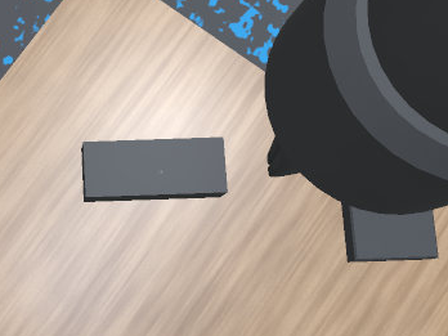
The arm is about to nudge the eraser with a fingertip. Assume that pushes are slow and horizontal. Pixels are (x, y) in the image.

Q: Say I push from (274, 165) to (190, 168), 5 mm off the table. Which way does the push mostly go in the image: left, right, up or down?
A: left

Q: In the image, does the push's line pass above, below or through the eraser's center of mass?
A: Through it

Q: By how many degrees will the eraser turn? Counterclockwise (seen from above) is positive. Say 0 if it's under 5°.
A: 0
